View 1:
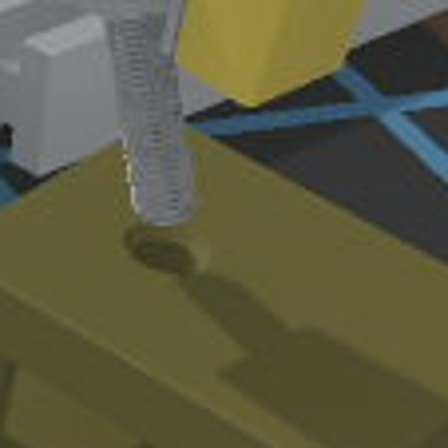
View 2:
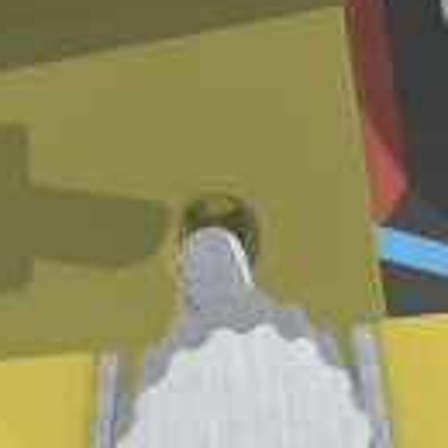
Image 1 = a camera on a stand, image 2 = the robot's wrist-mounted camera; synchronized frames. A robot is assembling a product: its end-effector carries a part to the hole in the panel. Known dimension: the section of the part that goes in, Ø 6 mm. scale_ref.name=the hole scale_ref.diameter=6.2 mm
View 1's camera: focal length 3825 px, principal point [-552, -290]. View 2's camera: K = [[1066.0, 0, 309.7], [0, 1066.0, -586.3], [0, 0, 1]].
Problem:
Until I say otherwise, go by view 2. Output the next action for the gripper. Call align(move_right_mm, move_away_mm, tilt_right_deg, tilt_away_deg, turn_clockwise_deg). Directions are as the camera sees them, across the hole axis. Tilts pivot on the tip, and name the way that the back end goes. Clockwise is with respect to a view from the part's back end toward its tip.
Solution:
align(0.1, 2.1, -3, 22, 0)
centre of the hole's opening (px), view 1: [167, 247]
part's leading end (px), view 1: [164, 205]
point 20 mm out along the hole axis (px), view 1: [208, 72]
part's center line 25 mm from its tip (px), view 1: [135, 16]
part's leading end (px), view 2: [210, 267]
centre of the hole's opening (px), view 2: [211, 242]
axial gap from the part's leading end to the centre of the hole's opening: 5.7 mm
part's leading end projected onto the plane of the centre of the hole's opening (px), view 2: [210, 218]
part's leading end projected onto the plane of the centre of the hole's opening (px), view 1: [153, 254]
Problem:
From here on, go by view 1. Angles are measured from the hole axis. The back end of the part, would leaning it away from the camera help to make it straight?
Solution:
Yes
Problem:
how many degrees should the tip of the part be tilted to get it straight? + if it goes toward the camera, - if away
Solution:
+16.5°
